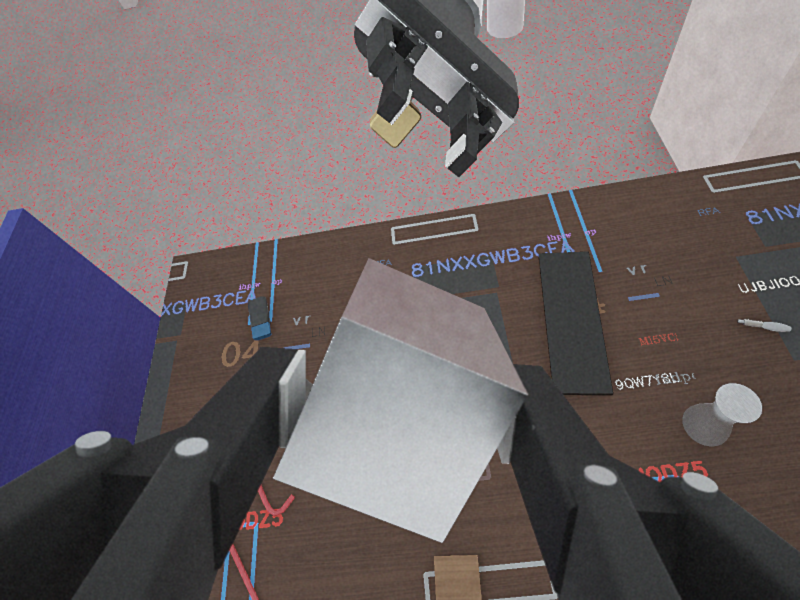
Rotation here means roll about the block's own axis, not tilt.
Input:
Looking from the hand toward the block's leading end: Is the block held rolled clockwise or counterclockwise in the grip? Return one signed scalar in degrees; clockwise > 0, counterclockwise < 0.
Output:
20
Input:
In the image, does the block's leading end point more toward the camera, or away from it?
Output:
away
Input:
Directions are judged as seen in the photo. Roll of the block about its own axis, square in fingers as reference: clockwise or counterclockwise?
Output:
clockwise
